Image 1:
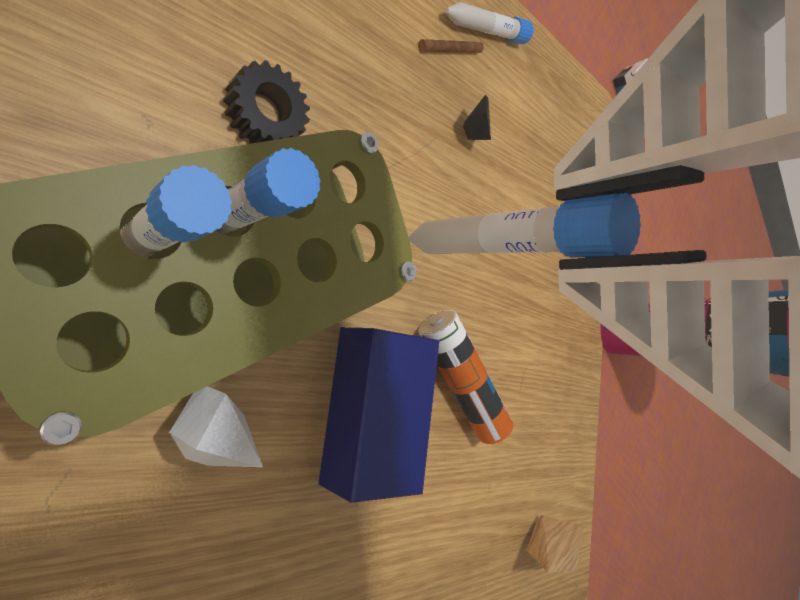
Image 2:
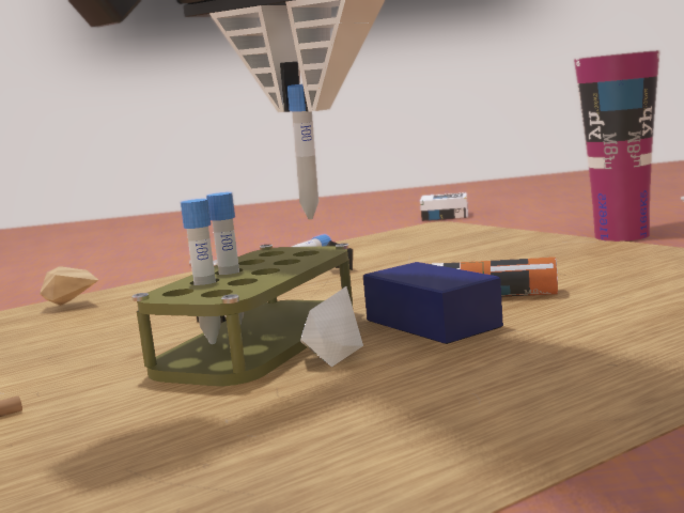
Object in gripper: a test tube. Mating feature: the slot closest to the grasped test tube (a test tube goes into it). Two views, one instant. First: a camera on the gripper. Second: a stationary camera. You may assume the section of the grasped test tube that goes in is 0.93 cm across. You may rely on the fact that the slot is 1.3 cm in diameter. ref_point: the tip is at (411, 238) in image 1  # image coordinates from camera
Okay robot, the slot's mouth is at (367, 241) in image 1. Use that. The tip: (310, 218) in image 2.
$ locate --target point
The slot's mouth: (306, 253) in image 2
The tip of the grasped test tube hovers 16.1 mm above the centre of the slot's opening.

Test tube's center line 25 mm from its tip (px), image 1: (473, 234)
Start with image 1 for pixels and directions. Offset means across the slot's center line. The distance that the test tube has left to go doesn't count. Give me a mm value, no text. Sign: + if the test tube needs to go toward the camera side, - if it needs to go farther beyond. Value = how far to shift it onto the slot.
4.1
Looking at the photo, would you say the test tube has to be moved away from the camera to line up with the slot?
No
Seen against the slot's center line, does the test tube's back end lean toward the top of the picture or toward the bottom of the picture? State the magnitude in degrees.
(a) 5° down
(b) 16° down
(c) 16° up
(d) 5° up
a
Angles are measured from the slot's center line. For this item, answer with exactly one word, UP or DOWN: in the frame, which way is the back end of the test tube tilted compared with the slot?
DOWN
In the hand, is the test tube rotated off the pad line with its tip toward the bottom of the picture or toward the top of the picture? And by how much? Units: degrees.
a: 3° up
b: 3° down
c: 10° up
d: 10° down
a
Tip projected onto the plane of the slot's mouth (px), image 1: (378, 245)
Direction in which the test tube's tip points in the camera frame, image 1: [-0.59, -0.07, 0.80]
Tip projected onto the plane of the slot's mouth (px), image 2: (314, 251)
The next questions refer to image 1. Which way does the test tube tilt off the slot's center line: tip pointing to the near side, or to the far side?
Far side
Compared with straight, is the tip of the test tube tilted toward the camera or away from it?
The tip is tilted 5° away from the camera.
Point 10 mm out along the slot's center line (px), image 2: (303, 233)
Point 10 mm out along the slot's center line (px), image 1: (387, 237)
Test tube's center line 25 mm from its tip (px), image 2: (306, 167)
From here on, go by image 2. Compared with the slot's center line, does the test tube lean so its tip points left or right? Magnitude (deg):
1° left
